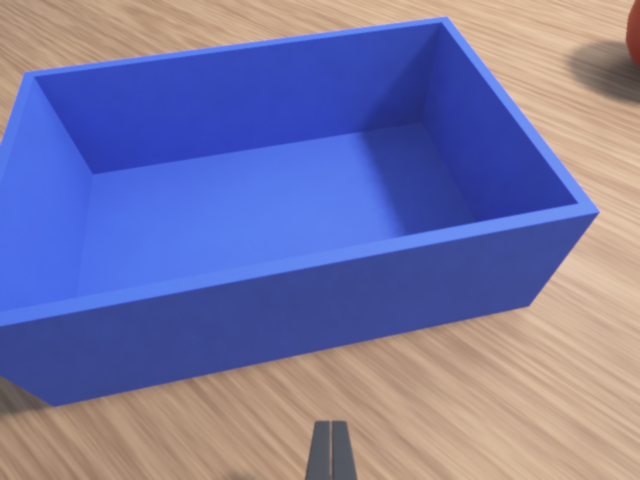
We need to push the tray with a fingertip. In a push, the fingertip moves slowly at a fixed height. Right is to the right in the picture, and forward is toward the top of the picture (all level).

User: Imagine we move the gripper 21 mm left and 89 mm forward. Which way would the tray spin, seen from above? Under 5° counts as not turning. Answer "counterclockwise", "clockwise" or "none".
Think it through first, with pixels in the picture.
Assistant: The push goes from (330, 428) to (269, 172).
In the picture, it goes mostly up.
The center of mass is at (276, 201). Projected to the push's height, it's at (272, 174).
The push's line passes through the center of mass.
Pushing up, through the center of mass, slides it with almost no turn.
Answer: none

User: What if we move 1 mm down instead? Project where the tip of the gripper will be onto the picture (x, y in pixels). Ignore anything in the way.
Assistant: (330, 429)

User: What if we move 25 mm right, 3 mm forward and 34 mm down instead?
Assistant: (412, 444)
